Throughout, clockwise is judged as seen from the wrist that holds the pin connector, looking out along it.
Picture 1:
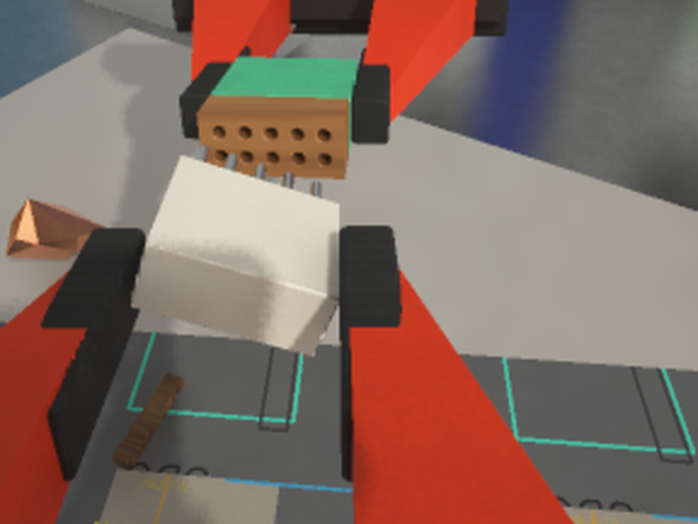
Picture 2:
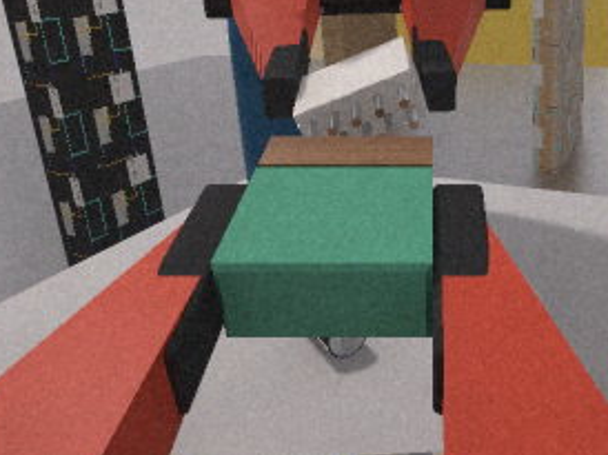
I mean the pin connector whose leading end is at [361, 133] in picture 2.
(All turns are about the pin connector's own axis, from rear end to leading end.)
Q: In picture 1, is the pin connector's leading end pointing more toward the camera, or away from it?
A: away

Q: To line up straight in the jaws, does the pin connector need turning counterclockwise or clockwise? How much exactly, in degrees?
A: 21° counterclockwise
